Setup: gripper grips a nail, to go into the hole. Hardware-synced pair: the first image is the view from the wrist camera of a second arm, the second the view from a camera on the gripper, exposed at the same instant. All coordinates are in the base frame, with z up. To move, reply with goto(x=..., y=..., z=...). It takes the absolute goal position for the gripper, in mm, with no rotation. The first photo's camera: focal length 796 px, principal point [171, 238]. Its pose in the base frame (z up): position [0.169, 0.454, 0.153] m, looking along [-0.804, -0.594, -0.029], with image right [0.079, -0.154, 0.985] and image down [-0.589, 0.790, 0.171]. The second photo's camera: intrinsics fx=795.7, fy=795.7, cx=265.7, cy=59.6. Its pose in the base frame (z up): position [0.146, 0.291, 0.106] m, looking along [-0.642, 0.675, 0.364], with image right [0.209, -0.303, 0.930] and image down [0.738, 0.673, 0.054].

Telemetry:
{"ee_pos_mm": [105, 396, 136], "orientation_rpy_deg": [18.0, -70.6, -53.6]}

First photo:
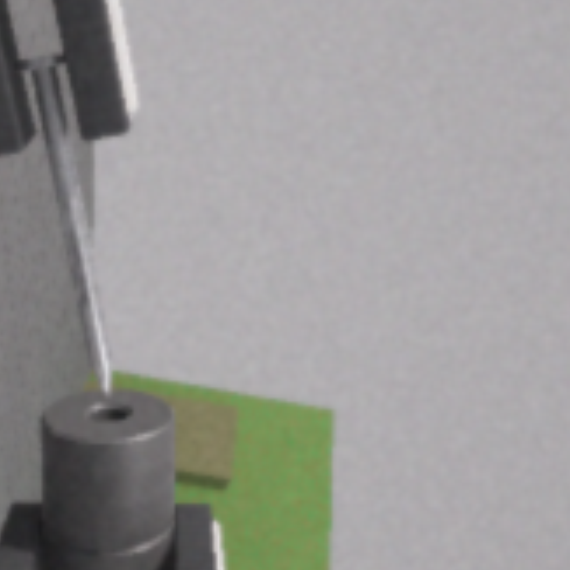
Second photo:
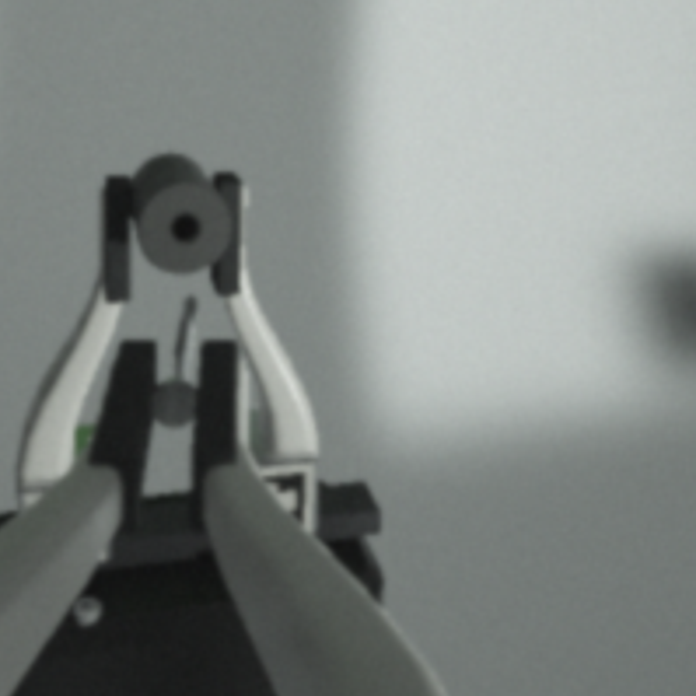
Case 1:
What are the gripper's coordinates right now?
[105, 396, 136]
